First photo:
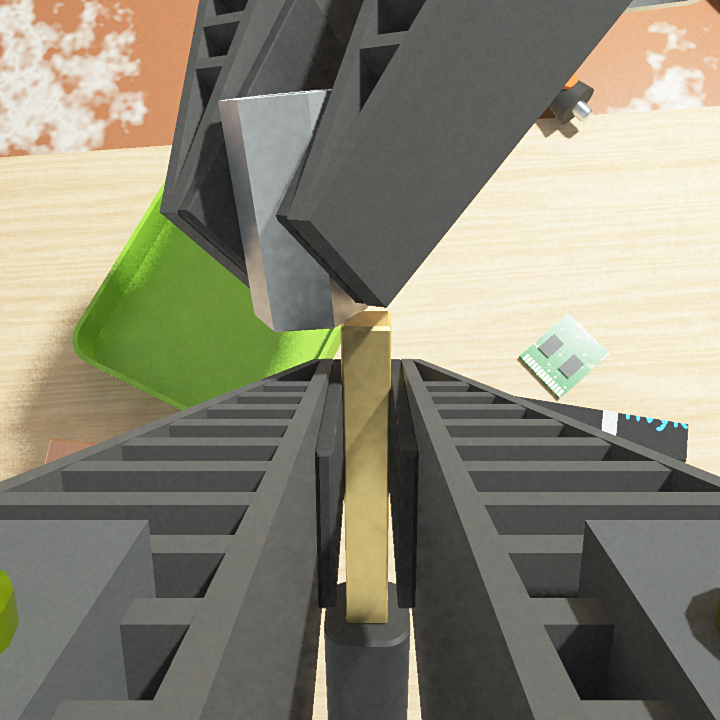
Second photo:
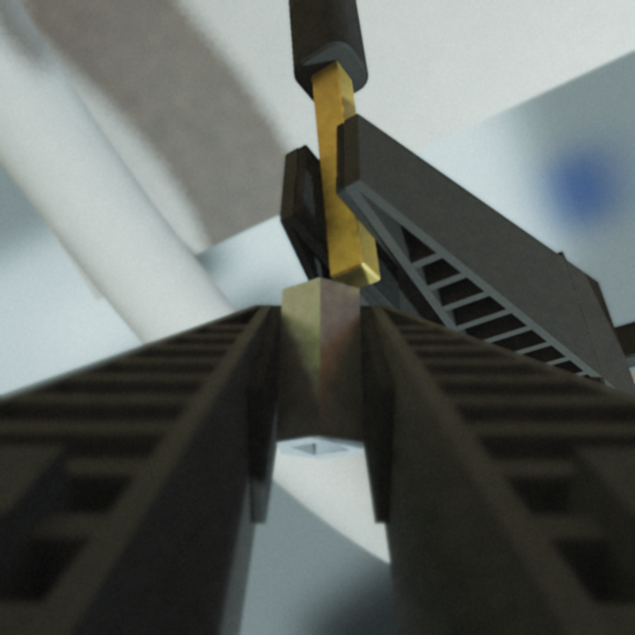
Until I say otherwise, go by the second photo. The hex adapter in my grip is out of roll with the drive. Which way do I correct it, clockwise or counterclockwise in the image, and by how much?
Counterclockwise, by 2°.

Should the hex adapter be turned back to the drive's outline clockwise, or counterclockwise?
counterclockwise

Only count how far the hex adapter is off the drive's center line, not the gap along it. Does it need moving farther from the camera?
No.

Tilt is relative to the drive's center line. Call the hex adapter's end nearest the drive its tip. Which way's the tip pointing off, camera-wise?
Toward the camera.

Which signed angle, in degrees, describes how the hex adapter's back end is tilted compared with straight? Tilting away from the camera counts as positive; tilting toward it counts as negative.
+2°

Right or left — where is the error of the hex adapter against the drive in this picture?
Left

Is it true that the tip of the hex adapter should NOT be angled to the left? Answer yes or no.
no

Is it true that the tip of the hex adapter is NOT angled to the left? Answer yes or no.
yes
